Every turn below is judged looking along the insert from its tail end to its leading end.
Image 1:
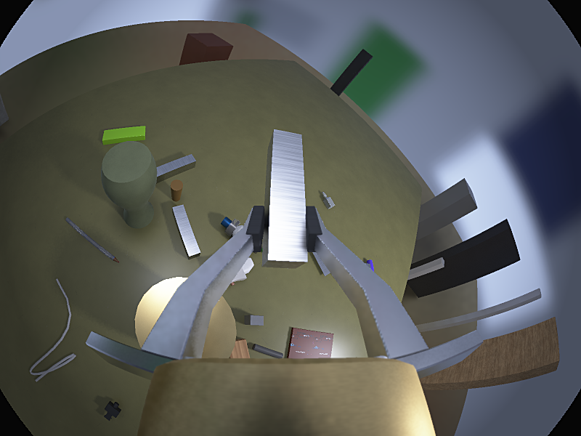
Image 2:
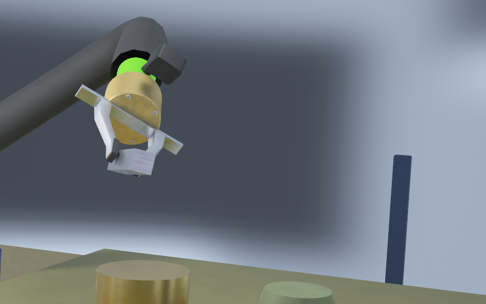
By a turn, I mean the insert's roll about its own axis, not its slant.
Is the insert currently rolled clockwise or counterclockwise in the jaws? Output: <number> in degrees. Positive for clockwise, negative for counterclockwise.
+15
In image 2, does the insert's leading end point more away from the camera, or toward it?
Toward
